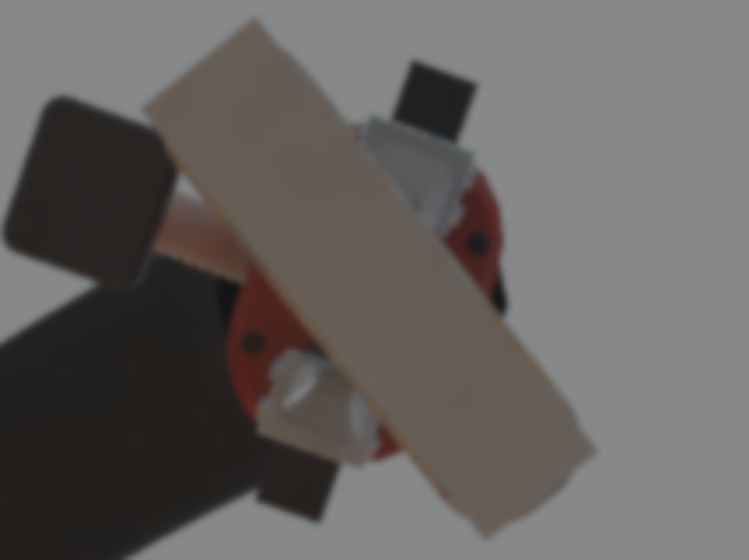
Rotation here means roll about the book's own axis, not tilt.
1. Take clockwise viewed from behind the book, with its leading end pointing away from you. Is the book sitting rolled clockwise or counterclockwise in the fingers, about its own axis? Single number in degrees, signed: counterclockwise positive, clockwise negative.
+31.5
